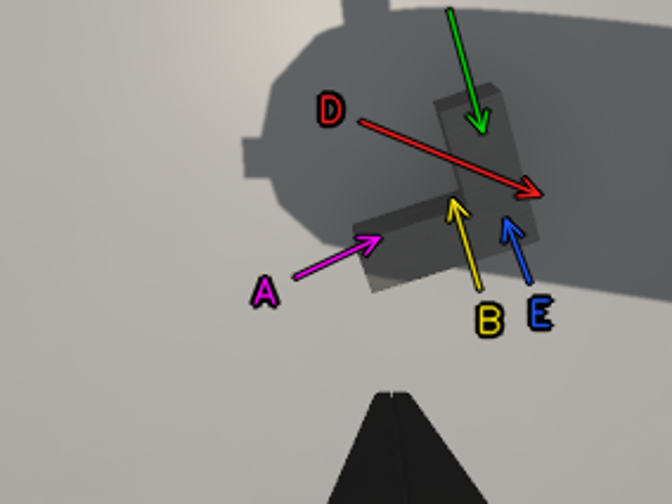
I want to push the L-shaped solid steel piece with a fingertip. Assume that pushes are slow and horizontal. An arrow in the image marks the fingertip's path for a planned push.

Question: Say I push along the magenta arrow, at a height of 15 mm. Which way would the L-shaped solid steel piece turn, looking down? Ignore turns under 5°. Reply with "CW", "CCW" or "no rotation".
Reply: no rotation
